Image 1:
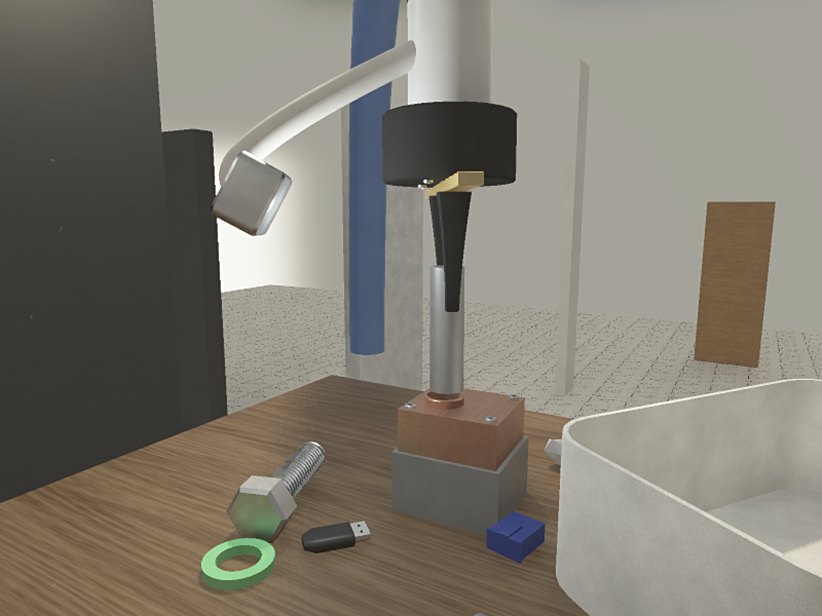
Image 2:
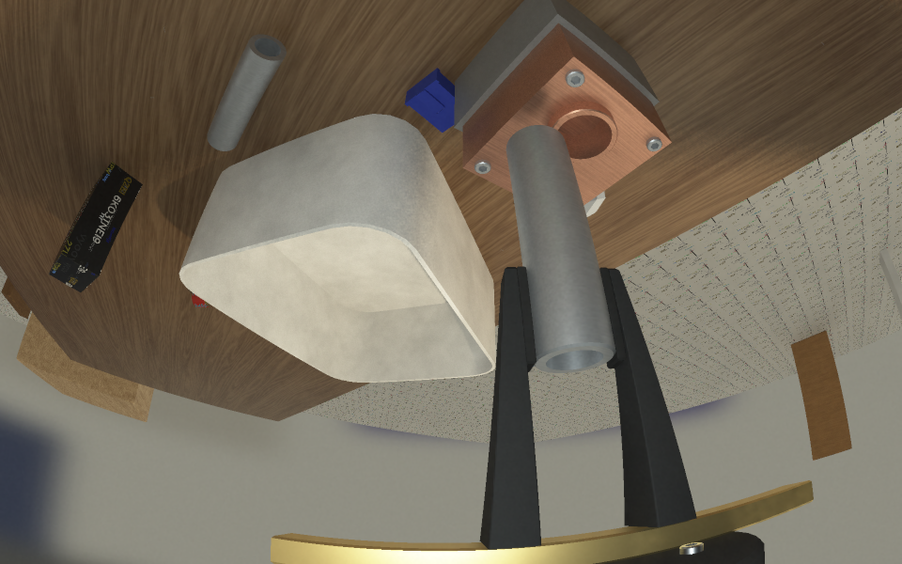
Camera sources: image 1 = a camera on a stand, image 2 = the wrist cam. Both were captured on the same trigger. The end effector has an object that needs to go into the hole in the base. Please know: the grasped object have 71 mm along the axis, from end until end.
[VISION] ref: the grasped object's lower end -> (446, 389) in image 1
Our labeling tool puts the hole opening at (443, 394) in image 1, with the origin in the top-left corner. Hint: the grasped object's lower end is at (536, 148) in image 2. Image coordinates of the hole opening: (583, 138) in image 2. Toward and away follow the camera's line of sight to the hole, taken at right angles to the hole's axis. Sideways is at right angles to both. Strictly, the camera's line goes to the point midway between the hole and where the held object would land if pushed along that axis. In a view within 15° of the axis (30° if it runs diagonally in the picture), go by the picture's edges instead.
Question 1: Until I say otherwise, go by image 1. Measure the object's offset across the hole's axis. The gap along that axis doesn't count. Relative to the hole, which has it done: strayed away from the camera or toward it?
toward

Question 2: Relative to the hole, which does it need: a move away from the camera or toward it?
away

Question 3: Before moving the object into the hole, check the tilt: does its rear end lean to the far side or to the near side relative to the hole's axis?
far side

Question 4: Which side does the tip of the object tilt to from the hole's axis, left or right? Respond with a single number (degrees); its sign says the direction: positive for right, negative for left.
0

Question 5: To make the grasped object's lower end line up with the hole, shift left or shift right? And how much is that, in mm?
1.6 mm left

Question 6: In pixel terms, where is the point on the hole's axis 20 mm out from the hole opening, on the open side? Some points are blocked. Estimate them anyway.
(444, 362)

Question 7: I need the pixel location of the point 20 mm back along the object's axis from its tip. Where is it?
(446, 355)

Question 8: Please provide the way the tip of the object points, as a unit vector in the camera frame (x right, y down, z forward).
[0.00, 0.99, 0.13]

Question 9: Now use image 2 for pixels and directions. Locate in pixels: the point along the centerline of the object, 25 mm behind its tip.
(548, 206)

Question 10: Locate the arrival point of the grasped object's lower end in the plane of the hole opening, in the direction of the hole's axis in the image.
(532, 130)

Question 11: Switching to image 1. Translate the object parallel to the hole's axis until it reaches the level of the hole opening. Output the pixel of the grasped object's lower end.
(446, 404)
